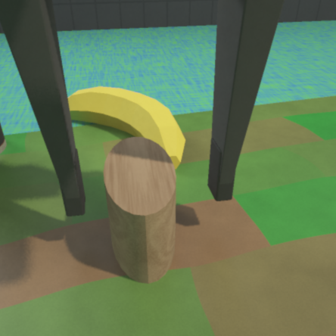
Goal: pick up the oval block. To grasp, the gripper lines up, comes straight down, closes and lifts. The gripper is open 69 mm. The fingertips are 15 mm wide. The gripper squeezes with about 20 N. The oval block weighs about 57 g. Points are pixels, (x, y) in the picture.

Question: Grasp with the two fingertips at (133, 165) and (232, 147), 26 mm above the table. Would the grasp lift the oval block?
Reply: No.
